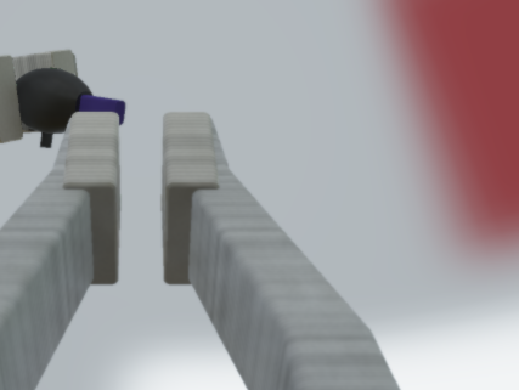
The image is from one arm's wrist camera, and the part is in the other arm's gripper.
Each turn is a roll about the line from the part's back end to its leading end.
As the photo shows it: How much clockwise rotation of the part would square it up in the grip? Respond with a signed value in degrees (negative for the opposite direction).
-11.1
